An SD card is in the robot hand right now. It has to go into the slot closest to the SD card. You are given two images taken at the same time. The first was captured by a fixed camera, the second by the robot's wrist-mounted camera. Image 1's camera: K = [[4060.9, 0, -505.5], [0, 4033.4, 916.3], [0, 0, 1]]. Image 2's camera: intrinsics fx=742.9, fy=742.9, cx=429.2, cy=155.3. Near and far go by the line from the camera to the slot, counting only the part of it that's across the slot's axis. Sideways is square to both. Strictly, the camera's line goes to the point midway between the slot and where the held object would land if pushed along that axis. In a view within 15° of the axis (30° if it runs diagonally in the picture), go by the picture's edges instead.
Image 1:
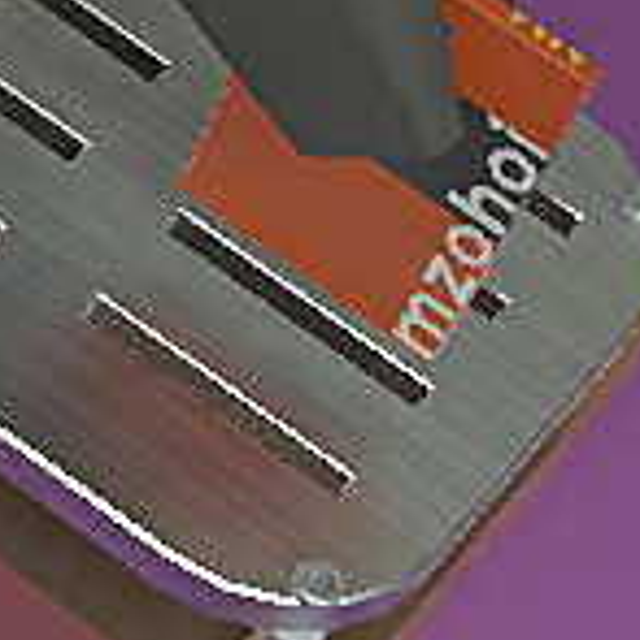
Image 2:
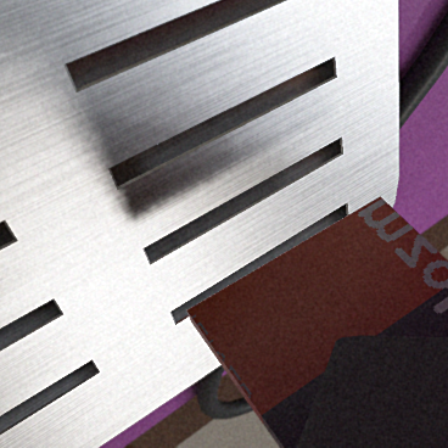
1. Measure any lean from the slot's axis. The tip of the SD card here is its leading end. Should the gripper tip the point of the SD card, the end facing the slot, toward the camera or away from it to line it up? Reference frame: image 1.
Away from it
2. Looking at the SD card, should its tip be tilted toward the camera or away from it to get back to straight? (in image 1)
away
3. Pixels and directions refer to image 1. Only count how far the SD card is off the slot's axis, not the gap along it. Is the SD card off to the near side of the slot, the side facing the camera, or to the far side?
near
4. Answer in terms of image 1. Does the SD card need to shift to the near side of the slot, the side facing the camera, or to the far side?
far
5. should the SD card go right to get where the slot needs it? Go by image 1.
yes
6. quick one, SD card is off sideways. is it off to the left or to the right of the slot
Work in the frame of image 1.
to the left
